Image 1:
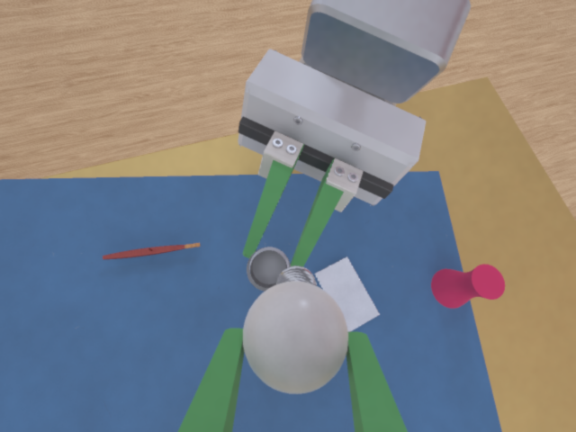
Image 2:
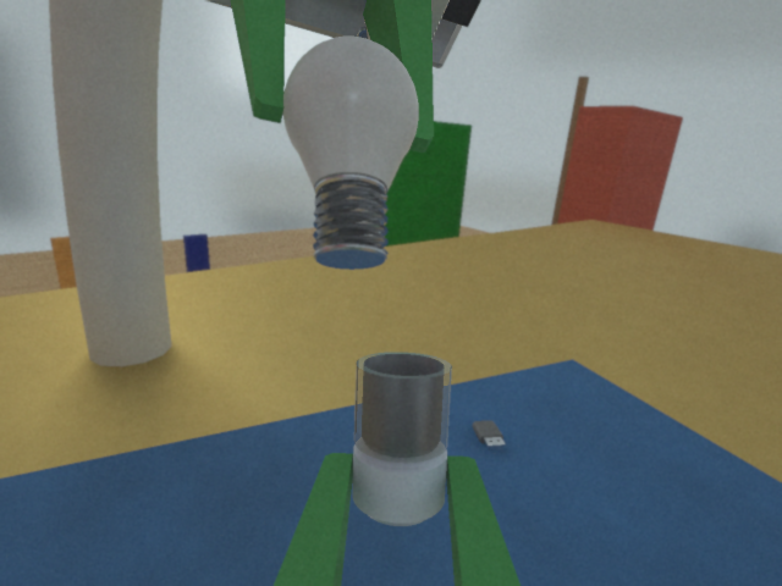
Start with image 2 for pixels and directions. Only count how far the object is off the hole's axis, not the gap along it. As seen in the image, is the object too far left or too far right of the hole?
Too far left
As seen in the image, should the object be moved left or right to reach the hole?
Right
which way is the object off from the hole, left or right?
left
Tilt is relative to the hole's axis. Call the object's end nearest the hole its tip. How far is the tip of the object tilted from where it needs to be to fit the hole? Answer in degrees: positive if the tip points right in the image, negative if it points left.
+2°
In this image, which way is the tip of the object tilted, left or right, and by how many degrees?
Right, 2 degrees
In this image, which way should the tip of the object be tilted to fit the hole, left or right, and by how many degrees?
Left, 2 degrees
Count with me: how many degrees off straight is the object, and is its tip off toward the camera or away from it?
19 degrees, toward the camera.
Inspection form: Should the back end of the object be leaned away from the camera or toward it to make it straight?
The back end should be leaned 19° toward the camera.
